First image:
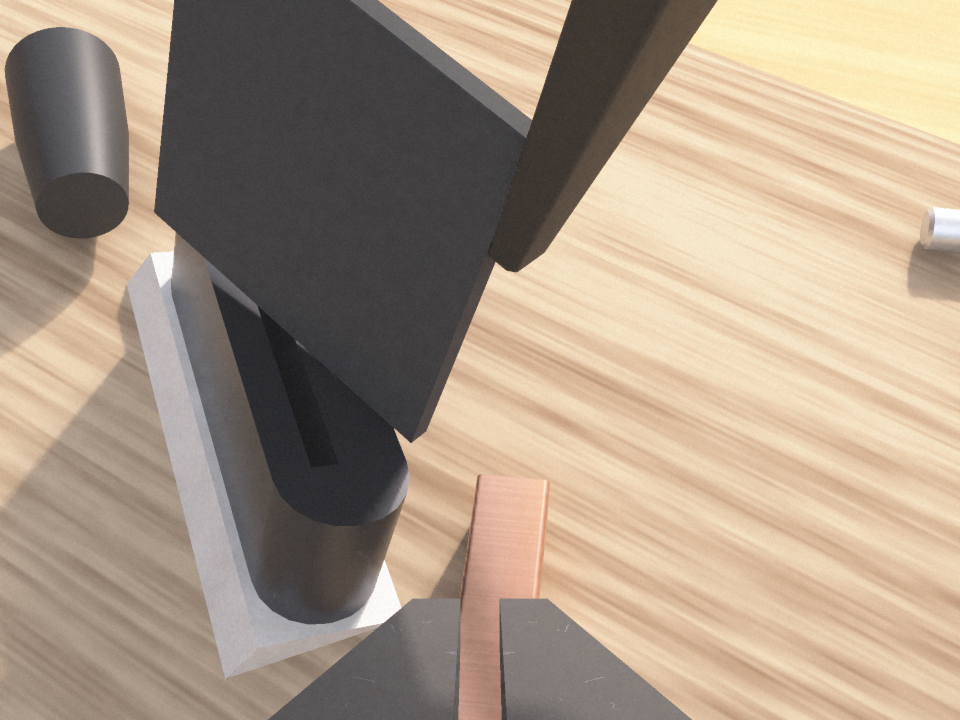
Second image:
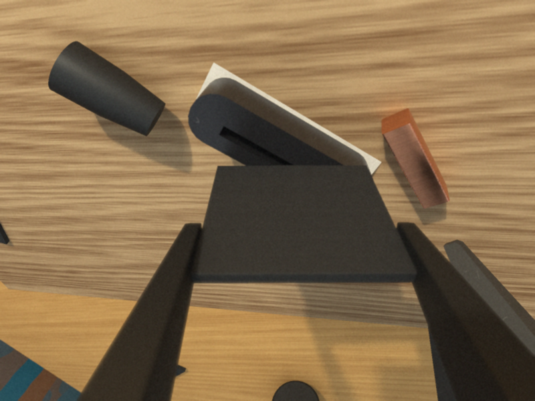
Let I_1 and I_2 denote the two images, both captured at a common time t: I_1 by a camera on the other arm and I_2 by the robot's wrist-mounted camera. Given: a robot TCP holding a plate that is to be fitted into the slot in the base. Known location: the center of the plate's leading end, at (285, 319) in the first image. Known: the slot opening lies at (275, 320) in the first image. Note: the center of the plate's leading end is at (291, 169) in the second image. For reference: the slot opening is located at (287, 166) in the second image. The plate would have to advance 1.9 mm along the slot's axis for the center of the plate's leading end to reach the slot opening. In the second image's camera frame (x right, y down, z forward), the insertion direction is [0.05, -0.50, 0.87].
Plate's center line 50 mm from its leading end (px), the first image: (345, 58)
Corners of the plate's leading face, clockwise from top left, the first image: (153, 213), (170, 204), (426, 432), (410, 444)
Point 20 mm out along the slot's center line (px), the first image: (293, 223)
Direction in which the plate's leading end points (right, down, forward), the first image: [-0.27, 0.61, 0.75]
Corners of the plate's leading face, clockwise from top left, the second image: (217, 165), (366, 165), (365, 173), (218, 173)
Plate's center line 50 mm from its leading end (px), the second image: (301, 255)
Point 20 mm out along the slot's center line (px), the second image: (285, 191)
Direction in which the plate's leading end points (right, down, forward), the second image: [-0.01, -0.53, 0.85]
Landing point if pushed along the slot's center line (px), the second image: (292, 167)
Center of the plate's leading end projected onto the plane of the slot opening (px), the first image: (283, 327)
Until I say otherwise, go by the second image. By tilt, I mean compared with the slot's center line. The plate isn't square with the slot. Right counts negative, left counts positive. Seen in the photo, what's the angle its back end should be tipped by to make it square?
4°
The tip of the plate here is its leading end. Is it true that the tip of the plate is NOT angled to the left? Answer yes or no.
no
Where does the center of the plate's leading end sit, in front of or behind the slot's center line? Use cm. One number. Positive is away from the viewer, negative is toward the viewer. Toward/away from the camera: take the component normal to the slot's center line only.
0.0
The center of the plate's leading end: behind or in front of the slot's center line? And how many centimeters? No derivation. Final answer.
0.0 cm
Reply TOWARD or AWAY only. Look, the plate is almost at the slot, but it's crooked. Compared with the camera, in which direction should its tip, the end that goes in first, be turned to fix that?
AWAY
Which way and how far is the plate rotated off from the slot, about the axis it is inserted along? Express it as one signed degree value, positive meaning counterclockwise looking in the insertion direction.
+30°
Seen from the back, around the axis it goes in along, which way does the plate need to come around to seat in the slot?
Clockwise
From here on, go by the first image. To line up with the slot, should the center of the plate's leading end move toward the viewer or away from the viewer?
Away
